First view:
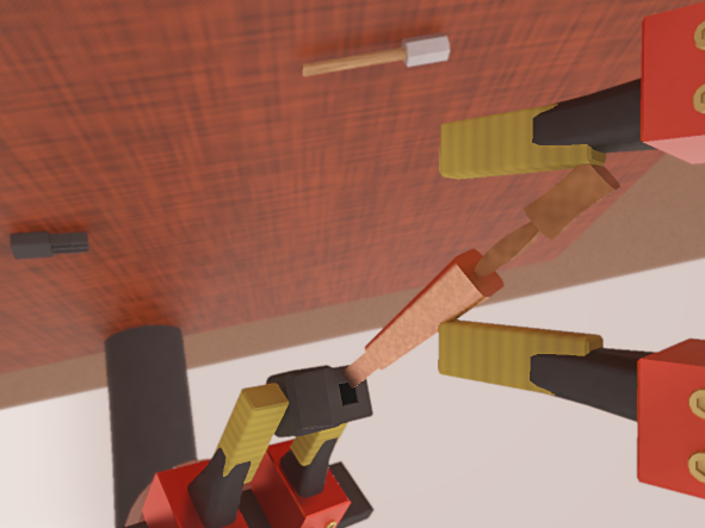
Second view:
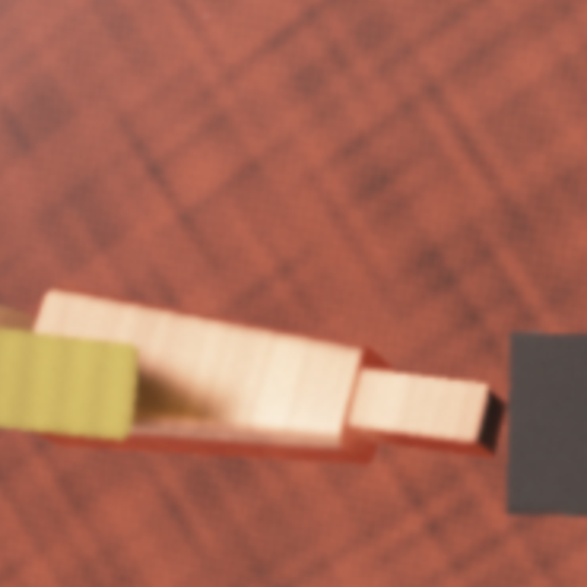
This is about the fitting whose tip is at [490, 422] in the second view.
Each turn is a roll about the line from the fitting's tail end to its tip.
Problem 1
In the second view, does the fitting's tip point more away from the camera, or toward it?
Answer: toward

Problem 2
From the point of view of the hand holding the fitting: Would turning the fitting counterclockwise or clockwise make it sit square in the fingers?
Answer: clockwise

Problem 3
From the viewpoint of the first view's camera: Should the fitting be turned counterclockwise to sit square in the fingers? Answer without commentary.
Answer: no
